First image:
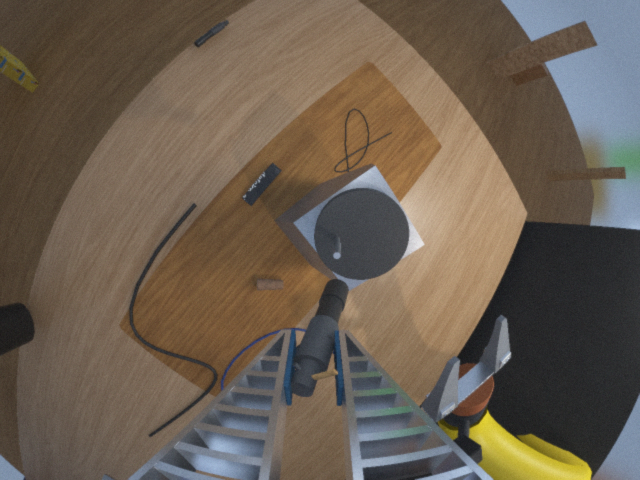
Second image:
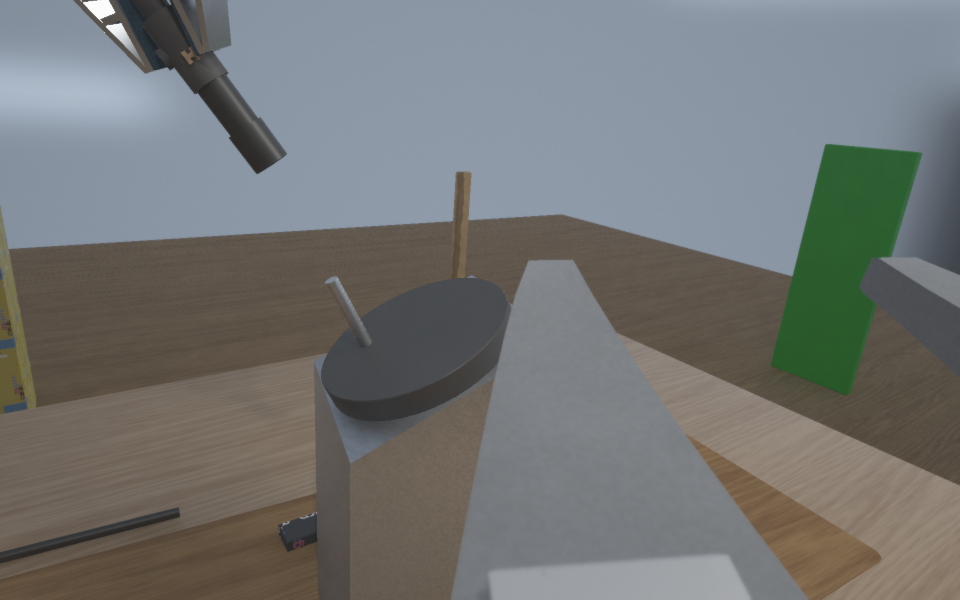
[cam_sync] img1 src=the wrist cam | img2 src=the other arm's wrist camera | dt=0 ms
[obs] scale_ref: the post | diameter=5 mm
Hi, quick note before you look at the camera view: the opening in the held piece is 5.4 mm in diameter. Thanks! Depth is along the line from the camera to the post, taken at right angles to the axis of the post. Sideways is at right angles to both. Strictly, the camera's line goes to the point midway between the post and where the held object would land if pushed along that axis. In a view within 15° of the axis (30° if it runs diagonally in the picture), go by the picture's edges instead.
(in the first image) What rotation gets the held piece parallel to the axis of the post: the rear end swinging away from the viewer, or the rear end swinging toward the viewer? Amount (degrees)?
toward, 1°
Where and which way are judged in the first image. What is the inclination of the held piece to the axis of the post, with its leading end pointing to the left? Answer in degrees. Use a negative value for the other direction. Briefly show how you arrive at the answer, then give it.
Leading end at (336, 288)
50 mm back along its center line: (311, 361)
If it were straight, that would be at (335, 363)
The difference has a component of 24.6 px to the left
At about 2.81 px/mm, that's 24.6 / 2.81 = 8.8 mm
Its rear end leans asin(8.8 / 50) = 10° that way, so its leading end points to the right
Answer: -10
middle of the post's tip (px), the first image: (336, 255)
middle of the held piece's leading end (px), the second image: (272, 164)
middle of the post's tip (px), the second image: (331, 279)
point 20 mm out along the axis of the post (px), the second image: (305, 232)
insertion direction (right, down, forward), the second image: [0.35, 0.82, 0.45]
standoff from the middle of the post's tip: 45.4 mm
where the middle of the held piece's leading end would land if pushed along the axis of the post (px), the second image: (333, 277)
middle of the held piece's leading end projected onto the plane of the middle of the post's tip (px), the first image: (337, 252)
